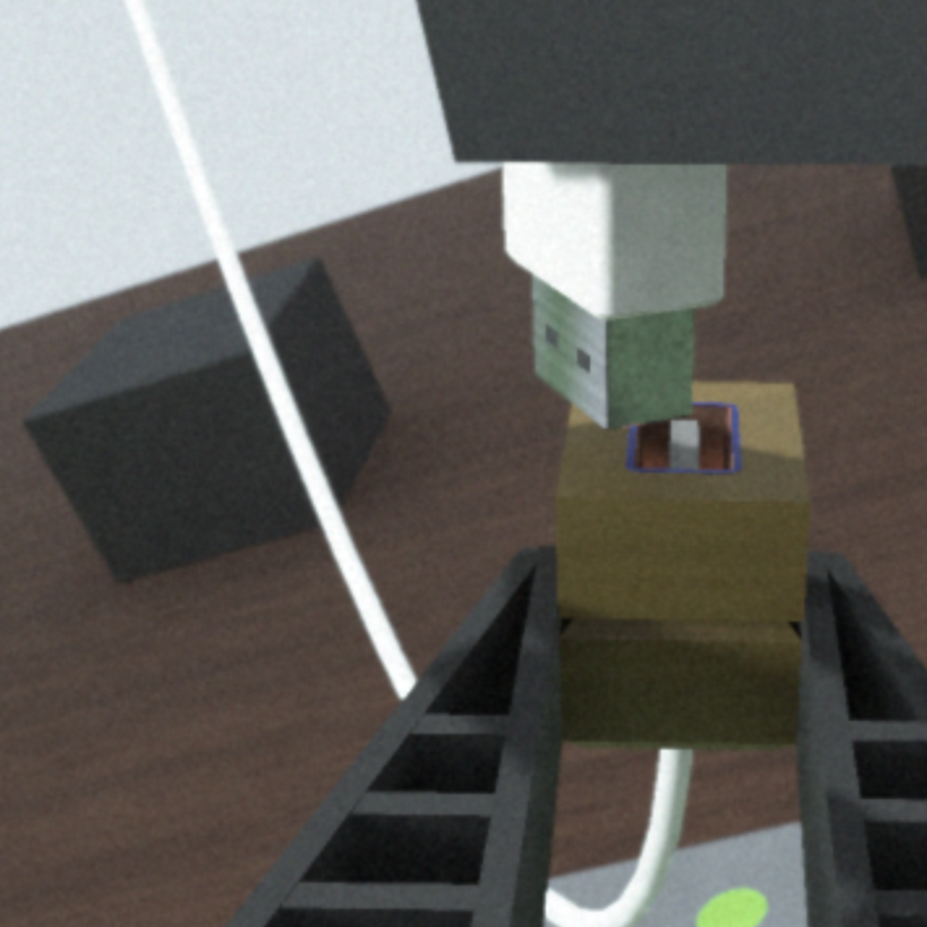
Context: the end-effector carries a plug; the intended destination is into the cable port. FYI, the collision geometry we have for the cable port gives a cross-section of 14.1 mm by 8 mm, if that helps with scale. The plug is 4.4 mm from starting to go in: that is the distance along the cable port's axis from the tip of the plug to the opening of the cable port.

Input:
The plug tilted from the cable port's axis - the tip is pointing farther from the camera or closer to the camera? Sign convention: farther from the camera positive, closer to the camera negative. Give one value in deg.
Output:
0
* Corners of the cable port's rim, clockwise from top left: [638, 404], [730, 406], [733, 470], [633, 468]
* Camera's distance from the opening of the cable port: 14.2 cm
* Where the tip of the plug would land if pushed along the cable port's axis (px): [612, 446]
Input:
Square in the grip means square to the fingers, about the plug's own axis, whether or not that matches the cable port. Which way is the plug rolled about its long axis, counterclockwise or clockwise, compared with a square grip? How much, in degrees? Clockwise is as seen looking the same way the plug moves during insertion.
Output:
Clockwise, 25°
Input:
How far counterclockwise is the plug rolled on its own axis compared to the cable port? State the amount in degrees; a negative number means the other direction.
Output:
28
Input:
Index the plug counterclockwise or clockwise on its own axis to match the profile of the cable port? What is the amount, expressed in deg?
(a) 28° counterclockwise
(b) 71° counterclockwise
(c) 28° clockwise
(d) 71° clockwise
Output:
c
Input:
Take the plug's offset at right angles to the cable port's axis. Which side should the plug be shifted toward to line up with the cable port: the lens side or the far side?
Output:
the far side
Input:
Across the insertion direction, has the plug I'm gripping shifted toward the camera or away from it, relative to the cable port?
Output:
It has shifted toward the camera.
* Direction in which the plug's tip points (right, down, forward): [-0.03, 0.86, 0.51]
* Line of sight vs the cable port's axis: 68°
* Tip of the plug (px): [611, 395]
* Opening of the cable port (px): [684, 436]
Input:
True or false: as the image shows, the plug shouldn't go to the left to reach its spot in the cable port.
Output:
True
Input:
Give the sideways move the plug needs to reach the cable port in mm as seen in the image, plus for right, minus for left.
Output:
+6 mm
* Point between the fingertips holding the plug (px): [544, 52]
